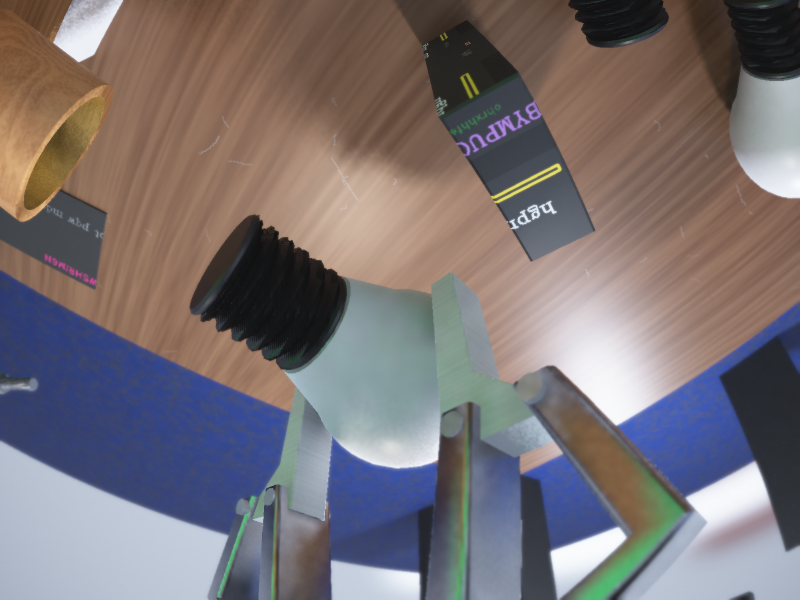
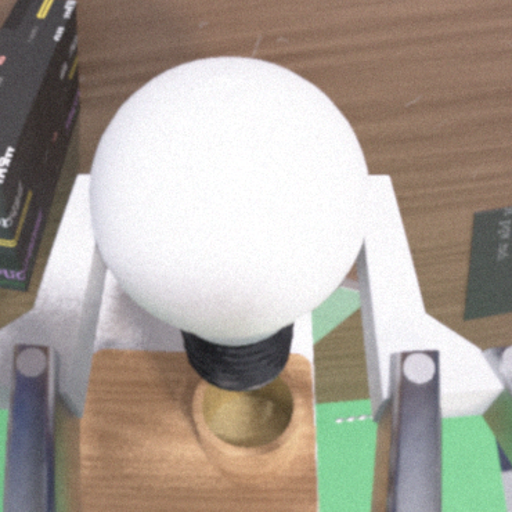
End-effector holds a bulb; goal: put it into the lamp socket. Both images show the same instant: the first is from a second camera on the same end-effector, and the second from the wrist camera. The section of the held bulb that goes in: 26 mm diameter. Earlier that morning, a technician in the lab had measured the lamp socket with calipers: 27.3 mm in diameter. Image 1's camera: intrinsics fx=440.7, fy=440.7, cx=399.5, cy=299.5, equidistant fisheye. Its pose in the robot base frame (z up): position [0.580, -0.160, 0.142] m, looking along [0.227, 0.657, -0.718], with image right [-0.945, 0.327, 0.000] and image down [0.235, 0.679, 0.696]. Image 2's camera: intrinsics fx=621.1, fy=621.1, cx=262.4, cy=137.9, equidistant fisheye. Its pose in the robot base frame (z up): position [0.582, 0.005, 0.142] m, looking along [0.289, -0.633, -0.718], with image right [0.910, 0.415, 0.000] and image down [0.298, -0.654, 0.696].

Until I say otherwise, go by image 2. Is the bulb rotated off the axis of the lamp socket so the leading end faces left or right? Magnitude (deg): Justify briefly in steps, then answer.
Leading end at (239, 345)
50 mm back along its center line: (230, 217)
If it were straight, that would be at (230, 217)
The difference has a component of 0.0 px right
At about 5.69 px/mm, that's 0.0 / 5.69 = 0.0 mm
Its back end leans asin(0.0 / 50) = 0° that way
Final answer: 0°
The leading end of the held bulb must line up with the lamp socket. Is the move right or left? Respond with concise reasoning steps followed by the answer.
Leading end at (239, 345), lamp socket at (247, 405)
Gap along the axis ≈ 41.5 mm
Pushed straight in, it lands at (243, 407)
Its miss has a component of 4.4 px left
Scale that way ≈ 3.38 px/mm
Offset = 4.4 / 3.38 = 1.3 mm
Final answer: right
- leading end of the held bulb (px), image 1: (219, 261)
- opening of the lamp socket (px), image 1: (64, 153)
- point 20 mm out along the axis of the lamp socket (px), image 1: (136, 206)
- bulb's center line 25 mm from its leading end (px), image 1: (309, 321)
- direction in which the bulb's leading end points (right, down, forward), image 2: [0.00, 0.72, 0.70]
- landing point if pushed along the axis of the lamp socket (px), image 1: (64, 150)
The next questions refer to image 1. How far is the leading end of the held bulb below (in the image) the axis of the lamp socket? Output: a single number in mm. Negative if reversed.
-0.5
